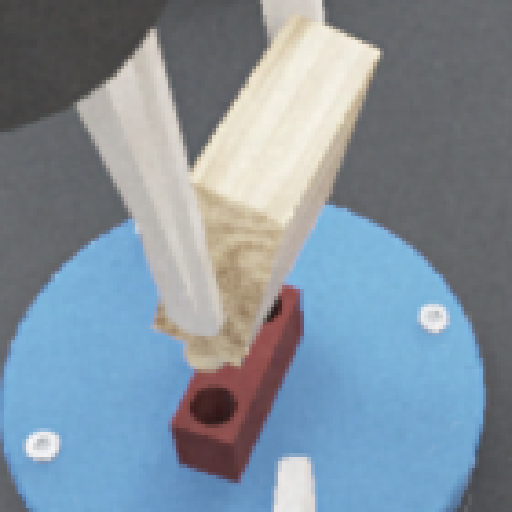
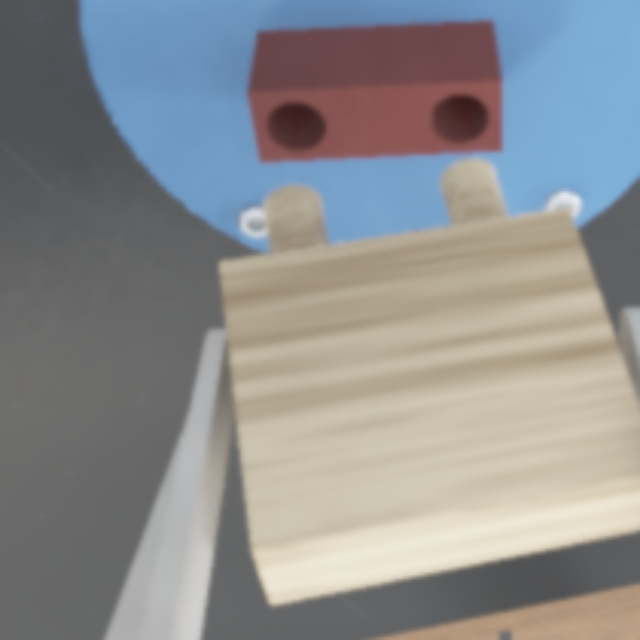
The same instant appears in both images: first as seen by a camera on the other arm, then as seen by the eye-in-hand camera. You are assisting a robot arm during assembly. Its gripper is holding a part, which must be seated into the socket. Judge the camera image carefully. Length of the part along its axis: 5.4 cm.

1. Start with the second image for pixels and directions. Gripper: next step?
Swing the part's tail end 10° left and 11° towards the camera, pivoting on its tip. Then slide it straight in.

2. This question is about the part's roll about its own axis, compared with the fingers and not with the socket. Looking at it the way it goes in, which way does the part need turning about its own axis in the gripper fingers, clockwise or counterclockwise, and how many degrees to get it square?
2° counterclockwise

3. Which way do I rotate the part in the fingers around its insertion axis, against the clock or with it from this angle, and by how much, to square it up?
Against the clock, 2°
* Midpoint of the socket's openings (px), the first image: [237, 354]
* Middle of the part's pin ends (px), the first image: [230, 308]
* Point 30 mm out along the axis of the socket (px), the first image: [226, 270]
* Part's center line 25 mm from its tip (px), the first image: [255, 224]
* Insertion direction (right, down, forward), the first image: [-0.08, 0.49, 0.87]
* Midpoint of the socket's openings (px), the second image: [378, 122]
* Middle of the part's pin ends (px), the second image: [380, 187]
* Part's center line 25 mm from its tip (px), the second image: [413, 332]
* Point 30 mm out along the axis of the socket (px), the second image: [377, 252]
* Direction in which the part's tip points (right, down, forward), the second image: [-0.21, -0.79, 0.57]
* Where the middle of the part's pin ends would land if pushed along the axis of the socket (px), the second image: [380, 121]
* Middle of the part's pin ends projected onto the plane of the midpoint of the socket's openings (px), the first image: [236, 352]

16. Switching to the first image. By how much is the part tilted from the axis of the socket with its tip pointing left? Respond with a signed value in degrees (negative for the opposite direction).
15

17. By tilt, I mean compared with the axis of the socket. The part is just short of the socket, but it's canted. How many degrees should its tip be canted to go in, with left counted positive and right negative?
-15°
